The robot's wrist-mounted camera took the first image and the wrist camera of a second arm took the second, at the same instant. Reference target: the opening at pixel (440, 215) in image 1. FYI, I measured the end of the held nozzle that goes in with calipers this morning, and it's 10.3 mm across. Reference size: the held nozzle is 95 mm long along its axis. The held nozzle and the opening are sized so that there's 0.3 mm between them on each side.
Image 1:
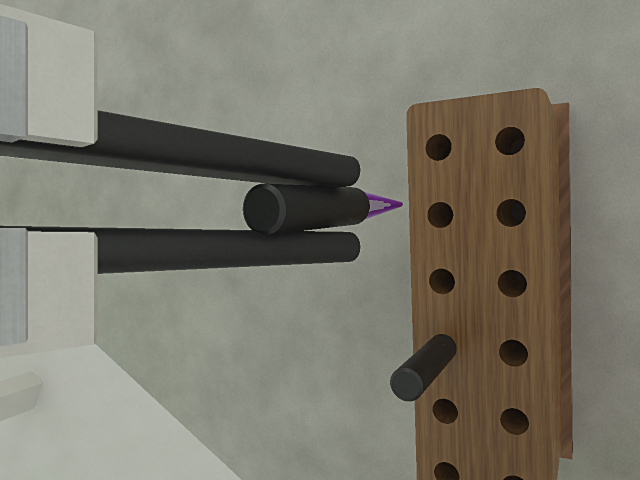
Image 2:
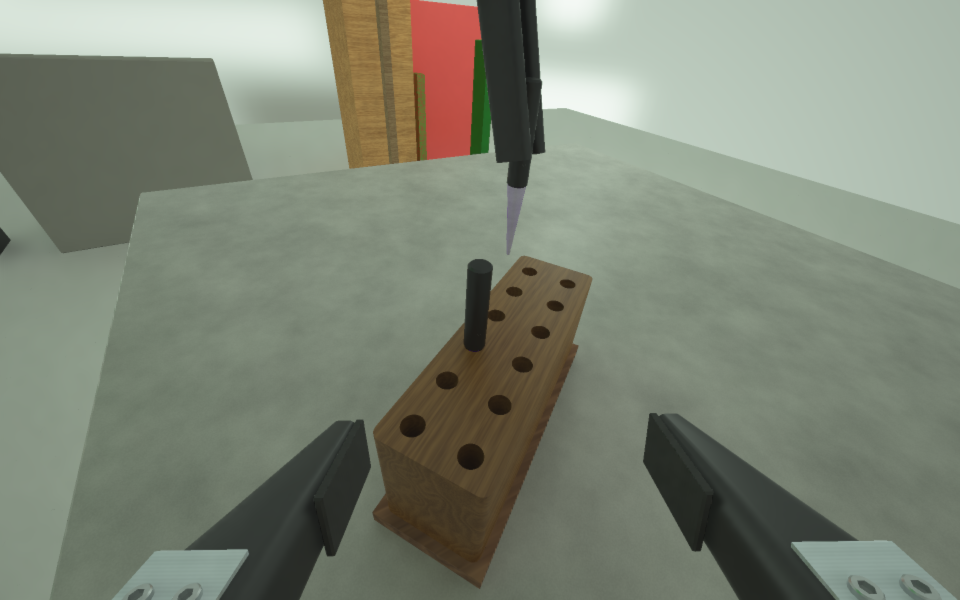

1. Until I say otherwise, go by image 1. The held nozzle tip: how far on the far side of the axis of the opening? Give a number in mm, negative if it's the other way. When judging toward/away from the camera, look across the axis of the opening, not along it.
9.3
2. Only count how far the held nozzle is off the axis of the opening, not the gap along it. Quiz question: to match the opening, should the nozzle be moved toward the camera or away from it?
Toward it
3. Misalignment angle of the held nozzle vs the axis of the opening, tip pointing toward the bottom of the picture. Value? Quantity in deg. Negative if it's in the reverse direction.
0
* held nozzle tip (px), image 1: (400, 204)
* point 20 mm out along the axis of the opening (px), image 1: (426, 216)
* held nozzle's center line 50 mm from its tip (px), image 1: (346, 206)
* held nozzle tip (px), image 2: (507, 254)
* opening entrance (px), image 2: (514, 291)
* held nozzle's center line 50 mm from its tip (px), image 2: (518, 175)
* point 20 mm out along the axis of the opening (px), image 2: (518, 265)
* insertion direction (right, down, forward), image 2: [-0.07, 0.79, 0.61]
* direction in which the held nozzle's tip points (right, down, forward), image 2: [-0.07, 0.79, 0.61]
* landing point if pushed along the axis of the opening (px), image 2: (504, 283)
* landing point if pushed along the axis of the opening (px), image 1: (417, 203)
